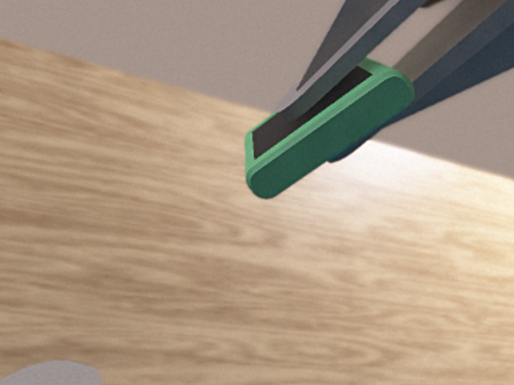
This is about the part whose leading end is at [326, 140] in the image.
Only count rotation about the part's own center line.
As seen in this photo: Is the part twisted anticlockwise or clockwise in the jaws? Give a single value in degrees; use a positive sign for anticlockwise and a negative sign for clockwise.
-7
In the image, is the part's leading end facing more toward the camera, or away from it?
toward
